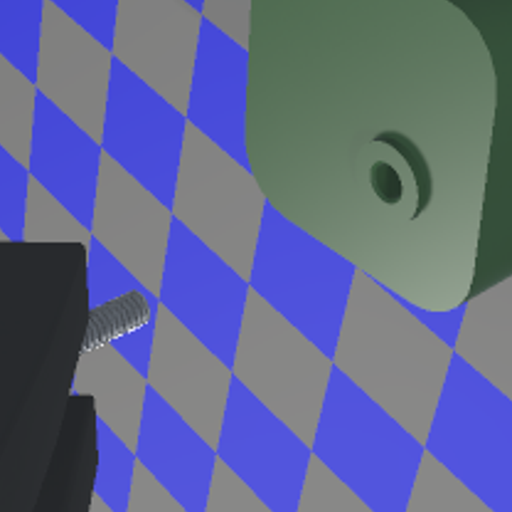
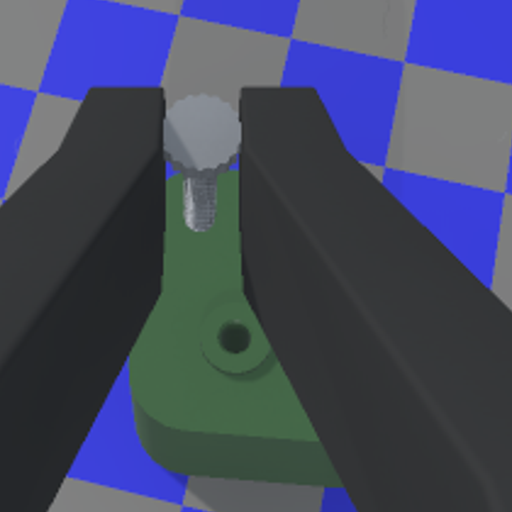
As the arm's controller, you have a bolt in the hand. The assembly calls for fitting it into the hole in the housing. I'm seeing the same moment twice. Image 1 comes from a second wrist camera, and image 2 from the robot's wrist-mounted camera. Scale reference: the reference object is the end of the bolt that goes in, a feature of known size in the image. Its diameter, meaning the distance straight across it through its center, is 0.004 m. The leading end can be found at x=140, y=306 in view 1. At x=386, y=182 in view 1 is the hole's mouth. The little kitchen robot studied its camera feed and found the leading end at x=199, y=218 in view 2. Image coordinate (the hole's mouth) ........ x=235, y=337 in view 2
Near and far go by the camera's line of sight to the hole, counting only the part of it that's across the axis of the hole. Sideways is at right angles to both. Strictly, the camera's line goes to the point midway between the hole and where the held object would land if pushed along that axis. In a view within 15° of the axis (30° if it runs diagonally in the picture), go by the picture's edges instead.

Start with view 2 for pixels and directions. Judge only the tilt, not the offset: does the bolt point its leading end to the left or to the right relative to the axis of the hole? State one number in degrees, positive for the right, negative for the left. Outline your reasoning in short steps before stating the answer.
Leading end at x=199, y=218
20 mm back along its center line: x=201, y=155
If it were straight, that would be at x=199, y=155
The difference has a component of 1.4 px to the right
At about 8.45 px/mm, that's 1.4 / 8.45 = 0.2 mm
Its rear end leans asin(0.2 / 20) = 1° that way, so its leading end points to the left
Answer: -1

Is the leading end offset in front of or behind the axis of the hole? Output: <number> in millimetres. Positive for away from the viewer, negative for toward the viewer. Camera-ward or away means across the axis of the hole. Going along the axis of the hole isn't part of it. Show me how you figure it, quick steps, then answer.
View 2: leading end at x=199, y=218, hole at x=235, y=337
View 1: leading end at x=140, y=306, hole at x=386, y=182
Let g be the gap along the axis, d the offset away from view 2's camera, and s the offset to the right in view 2
s ≈ -5.3 mm
In view 2 it looks 14.5 mm out along the axis: 0.3 g + 0.95 d + 0.04 s = 14.5
In view 1 it looks 29.7 mm out along the axis: 0.78 g + 0.47 d - 0.41 s = 29.7
Solving: g = 32.1 mm, d = 5.4 mm
Answer: 5.4

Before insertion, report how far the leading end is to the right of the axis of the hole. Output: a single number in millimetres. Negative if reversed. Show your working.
Leading end at x=199, y=218, hole at x=235, y=337
Gap along the axis ≈ 32.1 mm
Pushed straight in, it lands at x=200, y=300
Its miss has a component of 36.6 px to the left
Scale that way ≈ 6.88 px/mm
Offset = 36.6 / 6.88 = 5.3 mm
Answer: -5.3

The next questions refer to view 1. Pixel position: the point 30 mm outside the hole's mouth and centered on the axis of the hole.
x=186, y=278

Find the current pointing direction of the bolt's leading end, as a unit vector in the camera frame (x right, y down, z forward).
[0.73, -0.27, 0.63]

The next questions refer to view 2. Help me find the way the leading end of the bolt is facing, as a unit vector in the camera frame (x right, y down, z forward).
[-0.01, 0.53, 0.85]

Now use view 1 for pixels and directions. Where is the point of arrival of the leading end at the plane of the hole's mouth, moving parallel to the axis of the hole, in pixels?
x=352, y=203

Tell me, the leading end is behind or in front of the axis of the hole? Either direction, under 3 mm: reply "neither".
behind

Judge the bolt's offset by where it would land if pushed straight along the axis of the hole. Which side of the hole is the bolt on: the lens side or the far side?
the far side
